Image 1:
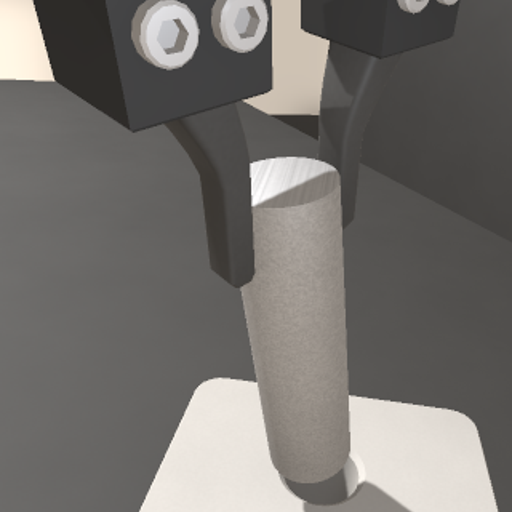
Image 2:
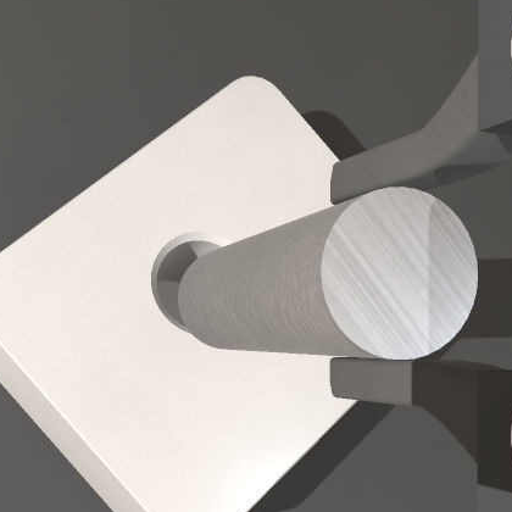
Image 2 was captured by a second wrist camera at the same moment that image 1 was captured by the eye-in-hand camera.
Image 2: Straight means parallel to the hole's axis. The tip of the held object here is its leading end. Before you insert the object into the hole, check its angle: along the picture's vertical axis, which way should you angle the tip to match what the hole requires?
Down

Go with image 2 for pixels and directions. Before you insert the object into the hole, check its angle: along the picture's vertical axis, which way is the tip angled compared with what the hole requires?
Up

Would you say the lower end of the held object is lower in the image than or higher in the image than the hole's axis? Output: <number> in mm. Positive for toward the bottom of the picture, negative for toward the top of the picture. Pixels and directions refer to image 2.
6

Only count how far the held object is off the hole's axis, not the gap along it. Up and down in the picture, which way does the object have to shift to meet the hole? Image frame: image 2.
Up

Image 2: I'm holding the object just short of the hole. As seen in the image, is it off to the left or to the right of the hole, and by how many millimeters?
To the right, 1 mm

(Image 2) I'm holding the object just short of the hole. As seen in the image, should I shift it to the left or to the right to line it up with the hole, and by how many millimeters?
To the left, 1 mm
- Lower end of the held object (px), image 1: (310, 446)
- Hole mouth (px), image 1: (322, 468)
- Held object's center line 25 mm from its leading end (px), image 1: (301, 365)
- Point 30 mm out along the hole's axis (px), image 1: (338, 366)
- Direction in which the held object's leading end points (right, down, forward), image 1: [0.03, 0.83, 0.55]
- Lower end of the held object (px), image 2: (226, 299)
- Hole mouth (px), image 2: (204, 283)
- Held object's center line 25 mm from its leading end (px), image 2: (274, 292)
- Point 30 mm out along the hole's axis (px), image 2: (255, 230)
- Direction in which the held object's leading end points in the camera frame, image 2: [-0.27, 0.00, 0.96]
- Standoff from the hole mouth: 12 mm
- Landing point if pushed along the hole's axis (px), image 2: (208, 314)
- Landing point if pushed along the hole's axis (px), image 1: (304, 484)

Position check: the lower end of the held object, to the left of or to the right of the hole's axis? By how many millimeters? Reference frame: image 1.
3 mm left
